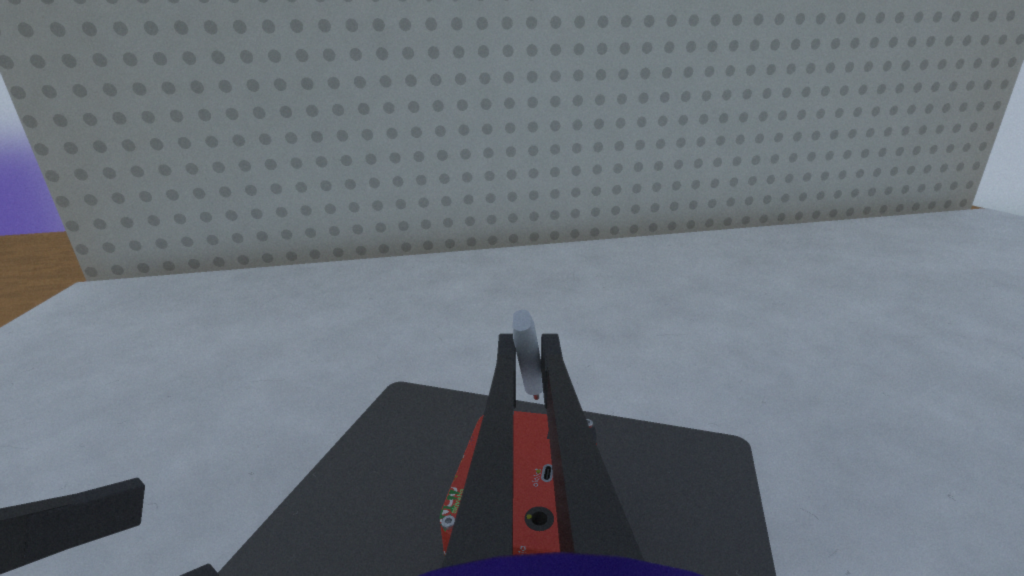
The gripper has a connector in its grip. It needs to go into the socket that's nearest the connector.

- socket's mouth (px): [547, 472]
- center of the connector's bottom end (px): [536, 391]
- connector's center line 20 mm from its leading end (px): [530, 362]
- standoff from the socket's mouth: 42.7 mm
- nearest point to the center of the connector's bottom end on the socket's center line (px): [547, 394]
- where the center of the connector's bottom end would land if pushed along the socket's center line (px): [537, 469]
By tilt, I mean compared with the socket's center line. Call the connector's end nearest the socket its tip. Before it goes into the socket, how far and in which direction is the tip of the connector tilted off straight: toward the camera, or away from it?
20° away from the camera
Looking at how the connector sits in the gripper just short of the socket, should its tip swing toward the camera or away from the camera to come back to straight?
Its tip should swing 20° toward the camera.
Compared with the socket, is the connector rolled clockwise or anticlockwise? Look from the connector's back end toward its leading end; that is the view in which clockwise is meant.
anticlockwise
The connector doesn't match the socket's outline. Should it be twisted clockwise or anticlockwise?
clockwise
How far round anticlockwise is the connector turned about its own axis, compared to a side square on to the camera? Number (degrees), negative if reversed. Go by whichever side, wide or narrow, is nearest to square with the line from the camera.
-6
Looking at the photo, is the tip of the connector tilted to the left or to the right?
To the right.
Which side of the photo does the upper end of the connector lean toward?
The left.
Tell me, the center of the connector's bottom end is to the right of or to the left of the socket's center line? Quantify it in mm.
4.7 mm left
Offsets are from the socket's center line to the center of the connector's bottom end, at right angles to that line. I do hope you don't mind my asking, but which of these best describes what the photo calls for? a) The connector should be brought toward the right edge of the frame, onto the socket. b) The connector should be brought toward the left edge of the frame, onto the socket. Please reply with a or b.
a
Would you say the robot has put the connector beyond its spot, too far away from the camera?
Yes
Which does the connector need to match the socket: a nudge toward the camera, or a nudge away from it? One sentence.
It needs a nudge toward the camera.
